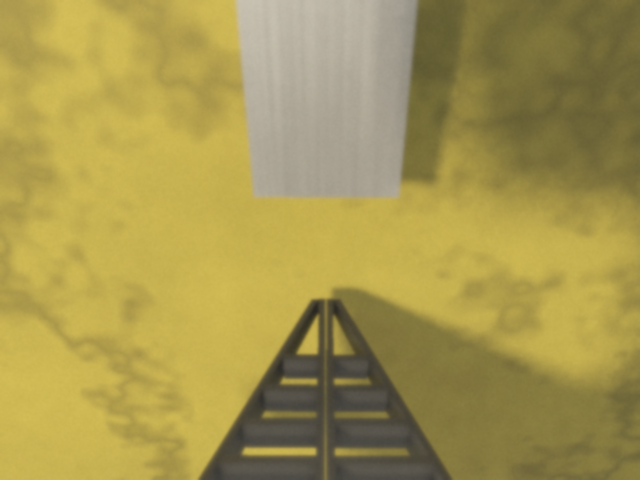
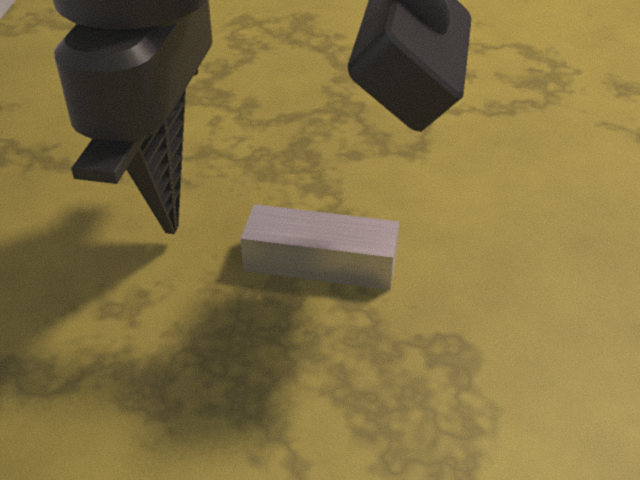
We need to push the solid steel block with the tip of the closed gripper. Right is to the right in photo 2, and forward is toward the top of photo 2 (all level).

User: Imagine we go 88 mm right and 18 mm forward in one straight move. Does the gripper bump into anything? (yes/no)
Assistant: yes
